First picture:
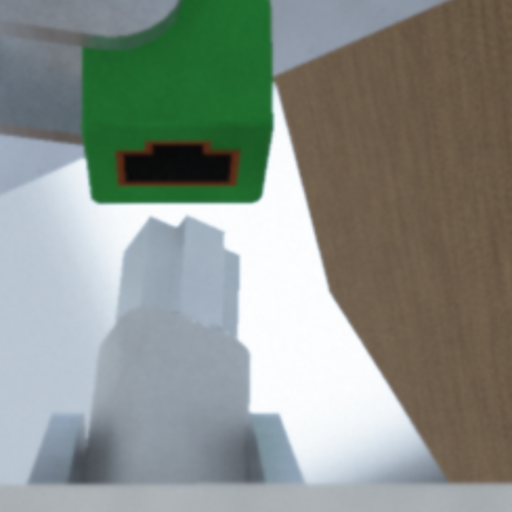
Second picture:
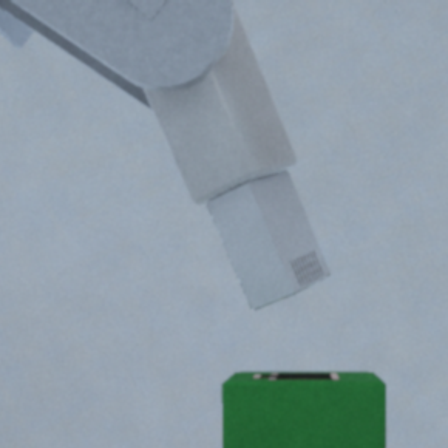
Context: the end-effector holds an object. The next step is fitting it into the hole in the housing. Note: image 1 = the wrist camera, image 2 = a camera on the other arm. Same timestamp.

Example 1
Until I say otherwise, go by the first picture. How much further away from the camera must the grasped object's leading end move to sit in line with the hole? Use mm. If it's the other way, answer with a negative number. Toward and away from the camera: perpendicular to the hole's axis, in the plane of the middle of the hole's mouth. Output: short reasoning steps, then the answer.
The first picture: tip at [182, 251], hole at [177, 168]
The second picture: tip at [293, 293], hole at [304, 376]
Let g be the gap along the axis, d the offset away from the first picture's camera, and s the offset to the right in the first picture
s ≈ 0.5 mm
In the first picture it looks 9.2 mm out along the axis: 0.89 g + 0.45 d = 9.2
In the second picture it looks -1.4 mm across the axis (right is positive): 1.0 d - 0.01 s = -1.4
Solving: g = 11.0 mm, d = -1.4 mm
So: +1.4

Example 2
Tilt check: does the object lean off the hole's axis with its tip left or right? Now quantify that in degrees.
3° right

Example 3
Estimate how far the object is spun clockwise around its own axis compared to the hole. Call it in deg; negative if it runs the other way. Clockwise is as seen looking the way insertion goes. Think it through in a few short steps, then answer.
Across its tip, its midline runs from [136, 231] to [227, 270]
Matched to the hole, that would run from [130, 249] to [234, 254]
So it's rolled about 28° clockwise
So: +28

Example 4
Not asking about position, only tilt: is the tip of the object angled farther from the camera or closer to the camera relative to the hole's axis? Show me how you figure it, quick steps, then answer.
If it were straight, the object would be seen about 67° from end-on
It's seen about 44° from end-on
Its tail end leans 67 - 44 = 23° closer to the camera, so its tip points farther from the camera
So: Farther

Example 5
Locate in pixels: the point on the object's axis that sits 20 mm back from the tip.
[172, 387]

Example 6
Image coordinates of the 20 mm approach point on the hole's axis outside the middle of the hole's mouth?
[178, 331]

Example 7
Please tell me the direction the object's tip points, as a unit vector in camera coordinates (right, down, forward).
[0.05, -0.79, 0.61]

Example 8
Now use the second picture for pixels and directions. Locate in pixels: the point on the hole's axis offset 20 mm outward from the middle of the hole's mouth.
[304, 223]

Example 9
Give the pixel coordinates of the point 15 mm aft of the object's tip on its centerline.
[247, 184]

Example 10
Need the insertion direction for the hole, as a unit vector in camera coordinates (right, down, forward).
[0.00, 0.99, 0.14]

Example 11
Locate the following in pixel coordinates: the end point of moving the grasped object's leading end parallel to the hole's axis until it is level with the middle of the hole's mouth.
[293, 376]

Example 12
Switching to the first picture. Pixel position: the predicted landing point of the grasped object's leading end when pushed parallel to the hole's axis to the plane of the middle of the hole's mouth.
[181, 162]
